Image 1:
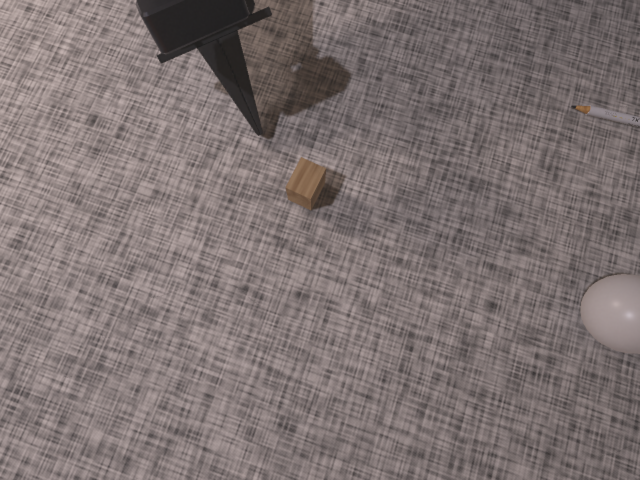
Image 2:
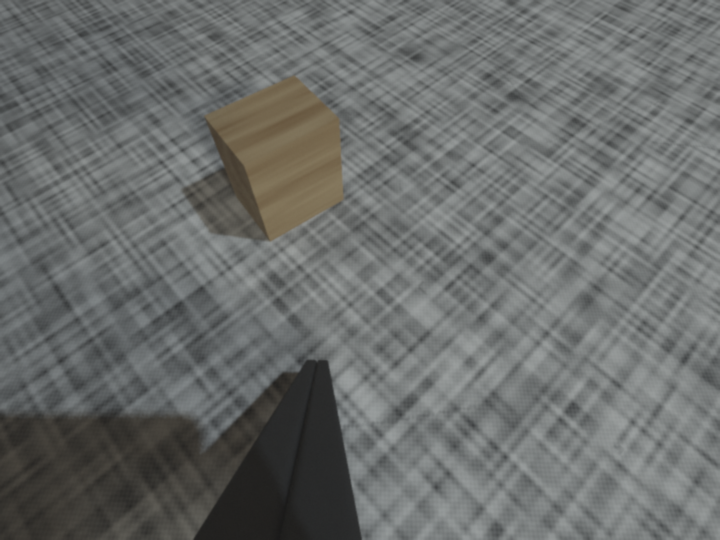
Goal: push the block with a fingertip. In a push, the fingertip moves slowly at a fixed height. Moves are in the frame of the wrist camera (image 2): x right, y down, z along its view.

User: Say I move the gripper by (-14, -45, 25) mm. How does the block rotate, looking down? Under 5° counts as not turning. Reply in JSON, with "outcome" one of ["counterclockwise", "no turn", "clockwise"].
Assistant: {"outcome": "clockwise"}

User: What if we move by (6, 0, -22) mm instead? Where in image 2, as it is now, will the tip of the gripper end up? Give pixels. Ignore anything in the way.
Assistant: (341, 412)

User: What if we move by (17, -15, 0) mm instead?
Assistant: (392, 316)
